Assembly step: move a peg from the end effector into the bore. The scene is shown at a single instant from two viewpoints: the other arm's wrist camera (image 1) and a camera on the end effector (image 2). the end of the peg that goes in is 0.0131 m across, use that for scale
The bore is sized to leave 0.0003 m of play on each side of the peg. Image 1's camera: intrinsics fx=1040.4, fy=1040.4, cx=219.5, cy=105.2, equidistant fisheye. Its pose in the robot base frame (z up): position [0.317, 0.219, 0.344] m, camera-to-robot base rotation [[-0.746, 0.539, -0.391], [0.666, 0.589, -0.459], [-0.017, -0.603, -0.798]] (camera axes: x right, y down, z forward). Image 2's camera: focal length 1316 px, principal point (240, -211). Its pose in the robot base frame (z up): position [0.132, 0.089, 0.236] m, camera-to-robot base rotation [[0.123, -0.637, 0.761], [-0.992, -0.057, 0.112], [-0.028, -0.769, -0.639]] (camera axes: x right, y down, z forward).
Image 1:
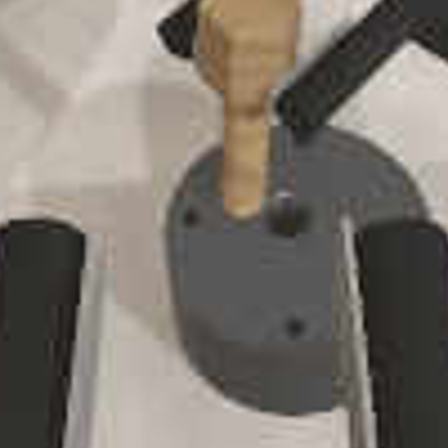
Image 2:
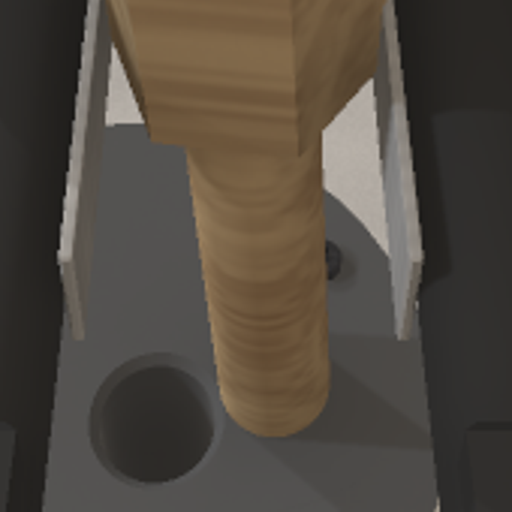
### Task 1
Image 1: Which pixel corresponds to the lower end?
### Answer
(242, 197)

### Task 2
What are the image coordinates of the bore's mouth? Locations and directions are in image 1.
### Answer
(287, 215)

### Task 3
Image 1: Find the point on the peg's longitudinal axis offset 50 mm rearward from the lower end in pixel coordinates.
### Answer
(246, 97)

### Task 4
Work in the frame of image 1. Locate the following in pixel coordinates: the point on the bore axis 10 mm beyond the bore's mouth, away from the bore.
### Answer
(288, 197)

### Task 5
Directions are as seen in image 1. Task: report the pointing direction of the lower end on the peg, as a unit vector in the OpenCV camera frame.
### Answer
[0.00, 0.59, 0.81]

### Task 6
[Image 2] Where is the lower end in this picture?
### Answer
(274, 381)

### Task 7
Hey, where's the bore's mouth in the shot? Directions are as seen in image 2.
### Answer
(156, 418)

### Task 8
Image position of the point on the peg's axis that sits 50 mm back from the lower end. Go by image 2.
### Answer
(252, 124)

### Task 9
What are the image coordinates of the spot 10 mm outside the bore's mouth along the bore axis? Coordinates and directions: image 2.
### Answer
(150, 376)

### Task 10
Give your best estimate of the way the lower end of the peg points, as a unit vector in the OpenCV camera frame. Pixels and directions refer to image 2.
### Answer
[0.06, 0.77, 0.64]

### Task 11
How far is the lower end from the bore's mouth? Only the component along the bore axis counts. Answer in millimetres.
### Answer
0.3 mm

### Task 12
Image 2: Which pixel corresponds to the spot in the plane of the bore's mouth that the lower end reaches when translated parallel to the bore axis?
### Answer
(274, 382)

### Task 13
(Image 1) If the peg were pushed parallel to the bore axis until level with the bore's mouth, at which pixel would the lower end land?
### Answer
(242, 198)

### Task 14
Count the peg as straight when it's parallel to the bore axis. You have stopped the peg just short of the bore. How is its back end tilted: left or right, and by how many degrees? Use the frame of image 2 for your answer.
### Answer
Left, 2°

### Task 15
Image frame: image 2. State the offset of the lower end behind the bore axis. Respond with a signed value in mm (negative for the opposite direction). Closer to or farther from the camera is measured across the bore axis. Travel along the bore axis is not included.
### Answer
2.7

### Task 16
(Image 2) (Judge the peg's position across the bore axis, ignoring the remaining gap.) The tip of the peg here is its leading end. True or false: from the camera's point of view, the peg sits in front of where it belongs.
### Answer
False

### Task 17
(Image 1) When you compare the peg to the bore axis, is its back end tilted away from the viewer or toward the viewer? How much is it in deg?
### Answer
toward, 1 degree

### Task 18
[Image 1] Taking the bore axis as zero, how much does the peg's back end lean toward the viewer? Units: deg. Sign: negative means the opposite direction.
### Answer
1
